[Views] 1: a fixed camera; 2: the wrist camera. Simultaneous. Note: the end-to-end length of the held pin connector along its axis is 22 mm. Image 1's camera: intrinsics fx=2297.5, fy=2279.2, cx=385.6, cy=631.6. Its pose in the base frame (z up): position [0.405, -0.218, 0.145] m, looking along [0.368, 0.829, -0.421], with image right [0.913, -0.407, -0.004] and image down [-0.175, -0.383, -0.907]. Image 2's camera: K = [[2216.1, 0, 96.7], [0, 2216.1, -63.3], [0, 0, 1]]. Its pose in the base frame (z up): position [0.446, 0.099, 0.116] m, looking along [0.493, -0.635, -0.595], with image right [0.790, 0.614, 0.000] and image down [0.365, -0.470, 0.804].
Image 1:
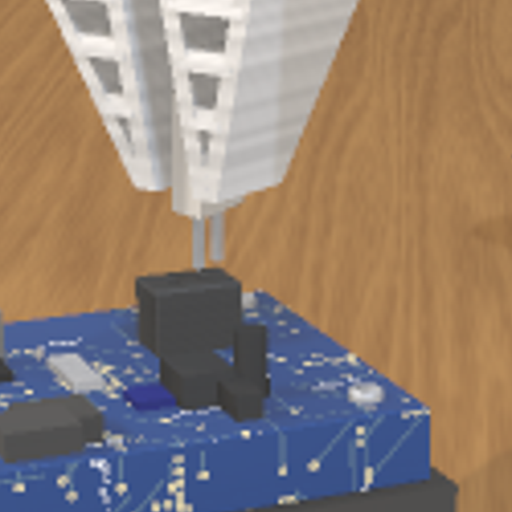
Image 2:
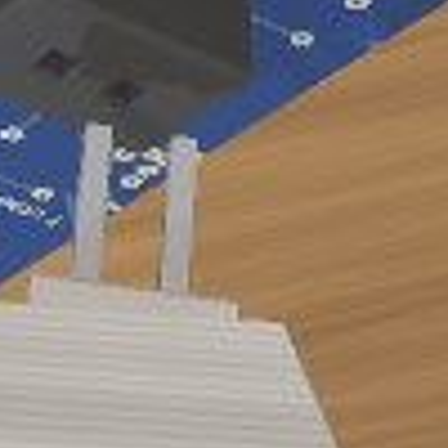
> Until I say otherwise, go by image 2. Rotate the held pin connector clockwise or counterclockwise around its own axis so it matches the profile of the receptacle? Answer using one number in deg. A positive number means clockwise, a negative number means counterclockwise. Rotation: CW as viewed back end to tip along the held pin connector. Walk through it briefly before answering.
Across its tip, its midline runs from (85, 128) to (195, 144)
Matched to the receptacle, that would run from (96, 118) to (183, 154)
So it's rolled about 29° counterclockwise
Answer: 29
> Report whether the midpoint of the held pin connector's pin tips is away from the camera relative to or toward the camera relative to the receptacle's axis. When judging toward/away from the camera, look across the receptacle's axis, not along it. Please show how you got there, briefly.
Image 2: tip at (140, 136), receptacle at (92, 81)
Image 1: tip at (207, 263), receptacle at (188, 278)
Let g be the gap along the axis, d the offset away from image 2's camera, and s the offset to the right in image 2
s ≈ 1.9 mm
In image 2 it looks 2.2 mm out along the axis: 0.84 g + 0.54 d - 0.01 s = 2.2
In image 1 it looks 2.4 mm across the axis (right is positive): 0.84 d + 0.54 s = 2.4
Solving: g = 1.6 mm, d = 1.6 mm
Answer: Away
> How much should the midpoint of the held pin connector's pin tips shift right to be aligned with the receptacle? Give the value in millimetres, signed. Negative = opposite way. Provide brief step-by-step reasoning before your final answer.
Tip at (140, 136), receptacle at (92, 81)
Gap along the axis ≈ 1.7 mm
Pushed straight in, it lands at (140, 101)
Its miss has a component of 47.4 px right
Scale that way ≈ 24.5 px/mm
Offset = 47.4 / 24.5 = 1.9 mm
Answer: -1.9
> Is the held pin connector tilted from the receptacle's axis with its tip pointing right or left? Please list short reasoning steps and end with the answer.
Tip at (140, 136)
10 mm back along its center line: (119, 372)
If it were straight, that would be at (143, 362)
The difference has a component of 23.9 px left
At about 26.19 px/mm, that's 23.9 / 26.19 = 0.9 mm
Its back end leans asin(0.9 / 10) = 5° that way, so its tip points right
Answer: Right
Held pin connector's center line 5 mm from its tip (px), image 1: (207, 224)
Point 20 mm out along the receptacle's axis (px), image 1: (181, 114)
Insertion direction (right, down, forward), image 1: [0.00, 0.91, 0.42]
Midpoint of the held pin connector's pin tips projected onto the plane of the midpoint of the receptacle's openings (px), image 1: (207, 276)
